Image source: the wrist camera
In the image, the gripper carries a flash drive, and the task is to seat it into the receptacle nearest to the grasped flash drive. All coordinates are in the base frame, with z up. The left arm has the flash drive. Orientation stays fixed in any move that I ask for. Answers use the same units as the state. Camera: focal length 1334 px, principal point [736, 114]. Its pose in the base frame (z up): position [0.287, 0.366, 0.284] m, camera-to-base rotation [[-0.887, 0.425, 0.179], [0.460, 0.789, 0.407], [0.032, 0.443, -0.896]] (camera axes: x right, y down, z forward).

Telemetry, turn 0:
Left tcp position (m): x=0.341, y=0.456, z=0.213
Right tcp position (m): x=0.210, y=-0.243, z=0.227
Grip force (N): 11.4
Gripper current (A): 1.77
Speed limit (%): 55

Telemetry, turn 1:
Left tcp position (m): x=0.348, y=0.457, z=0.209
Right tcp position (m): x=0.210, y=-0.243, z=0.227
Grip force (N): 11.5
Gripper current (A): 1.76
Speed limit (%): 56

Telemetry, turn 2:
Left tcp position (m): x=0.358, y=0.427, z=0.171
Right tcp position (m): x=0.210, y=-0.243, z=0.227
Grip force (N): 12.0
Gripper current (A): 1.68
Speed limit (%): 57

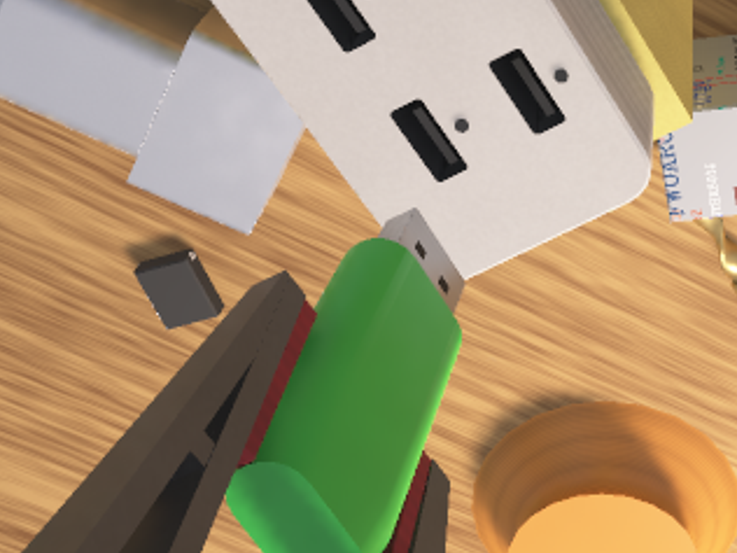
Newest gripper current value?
1.68 A
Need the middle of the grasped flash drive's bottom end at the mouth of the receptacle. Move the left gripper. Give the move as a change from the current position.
x=0.003, y=-0.003, z=-0.027
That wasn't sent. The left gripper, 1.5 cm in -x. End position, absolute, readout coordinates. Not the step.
x=0.343, y=0.427, z=0.171
